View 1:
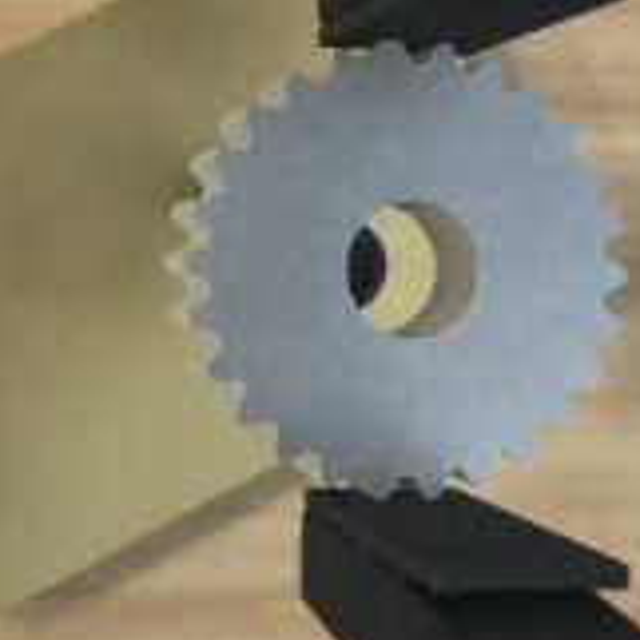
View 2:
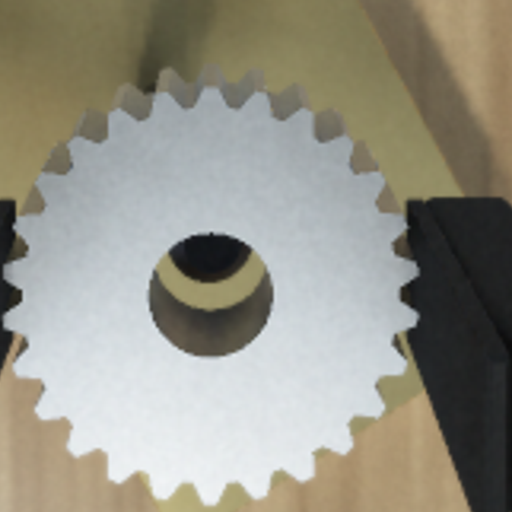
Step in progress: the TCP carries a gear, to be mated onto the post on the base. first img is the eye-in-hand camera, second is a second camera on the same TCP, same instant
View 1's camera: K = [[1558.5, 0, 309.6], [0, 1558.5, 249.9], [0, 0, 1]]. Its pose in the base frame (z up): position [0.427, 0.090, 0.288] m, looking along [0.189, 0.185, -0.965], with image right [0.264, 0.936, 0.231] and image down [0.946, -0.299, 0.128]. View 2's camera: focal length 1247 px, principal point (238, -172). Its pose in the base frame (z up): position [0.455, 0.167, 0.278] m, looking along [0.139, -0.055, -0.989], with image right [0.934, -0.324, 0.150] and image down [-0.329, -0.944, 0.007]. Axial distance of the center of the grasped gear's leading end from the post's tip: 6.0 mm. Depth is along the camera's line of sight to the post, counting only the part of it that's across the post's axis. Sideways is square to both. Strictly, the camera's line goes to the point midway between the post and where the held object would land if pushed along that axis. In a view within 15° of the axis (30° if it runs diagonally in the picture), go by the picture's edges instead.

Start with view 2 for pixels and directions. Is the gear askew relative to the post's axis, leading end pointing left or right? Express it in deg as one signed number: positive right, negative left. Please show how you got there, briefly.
Leading end at (211, 252)
10 mm back along its center line: (210, 290)
If it were straight, that would be at (225, 289)
The difference has a component of 13.3 px left
At about 10.99 px/mm, that's 13.3 / 10.99 = 1.2 mm
Its back end leans asin(1.2 / 10) = 7° that way, so its leading end points right
=> 7

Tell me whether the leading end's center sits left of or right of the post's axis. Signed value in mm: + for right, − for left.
-0.5

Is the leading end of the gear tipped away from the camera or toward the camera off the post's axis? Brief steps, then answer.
Leading end at (211, 252)
10 mm back along its center line: (210, 290)
If it were straight, that would be at (225, 289)
The difference has a component of 5.0 px toward the camera
At about 10.63 px/mm, that's 5.0 / 10.63 = 0.5 mm
Its back end leans asin(0.5 / 10) = 3° that way, so its leading end points away from the camera
=> Away

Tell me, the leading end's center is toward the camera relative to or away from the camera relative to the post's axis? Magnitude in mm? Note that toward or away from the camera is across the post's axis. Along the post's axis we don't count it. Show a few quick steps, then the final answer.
View 2: leading end at (211, 252), post at (212, 244)
View 1: leading end at (375, 268), post at (344, 269)
Let g be the gap along the axis, d the offset away from view 2's camera, and s the offset to the right in view 2
s ≈ -0.5 mm
In view 2 it looks 0.7 mm out along the axis: 0.35 g + 0.94 d = 0.7
In view 1 it looks 2.4 mm out along the axis: 0.29 g - 0.65 d + 0.7 s = 2.4
Solving: g = 6.1 mm, d = -1.5 mm
=> 1.5 mm toward
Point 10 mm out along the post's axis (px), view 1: (373, 285)
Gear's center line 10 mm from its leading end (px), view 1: (408, 269)
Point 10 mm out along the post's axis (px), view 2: (226, 279)
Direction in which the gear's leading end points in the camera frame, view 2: [-0.02, 0.00, 1.00]
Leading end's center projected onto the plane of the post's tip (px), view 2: (203, 233)
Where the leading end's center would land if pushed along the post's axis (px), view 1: (357, 259)
